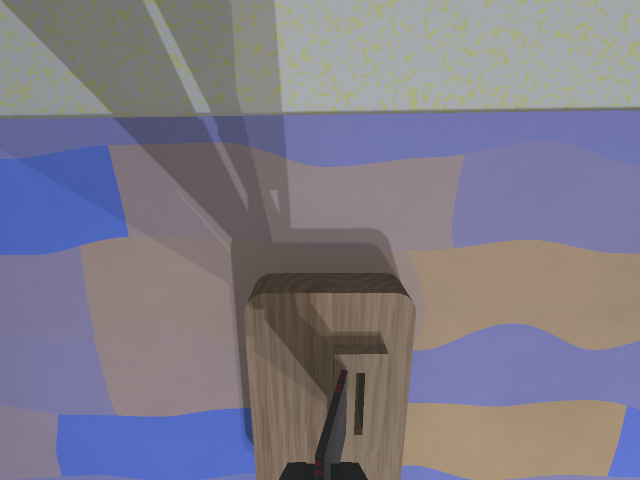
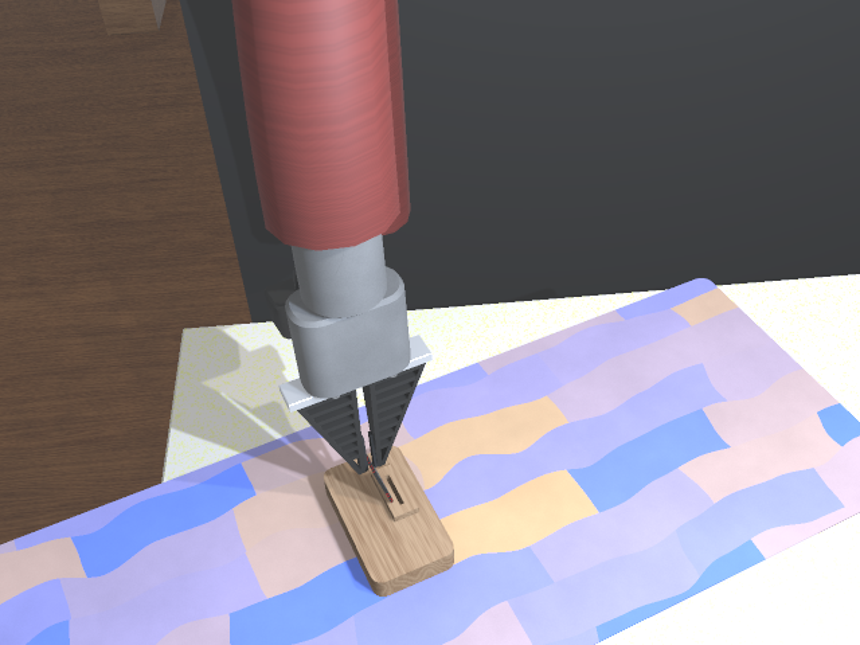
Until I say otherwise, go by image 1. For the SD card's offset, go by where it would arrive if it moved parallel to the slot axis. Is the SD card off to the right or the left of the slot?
It's off to the left.
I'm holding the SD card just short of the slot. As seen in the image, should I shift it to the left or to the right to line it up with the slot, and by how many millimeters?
To the right, 4.9 mm
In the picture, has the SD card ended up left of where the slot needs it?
Yes
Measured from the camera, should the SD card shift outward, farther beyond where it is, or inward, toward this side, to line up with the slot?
Outward
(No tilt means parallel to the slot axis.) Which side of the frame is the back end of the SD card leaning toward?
Left
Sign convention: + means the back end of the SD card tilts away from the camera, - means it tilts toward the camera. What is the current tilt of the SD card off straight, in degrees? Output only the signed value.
-5.9
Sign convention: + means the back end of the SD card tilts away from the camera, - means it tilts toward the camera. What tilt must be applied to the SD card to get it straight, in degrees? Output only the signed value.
+5.9
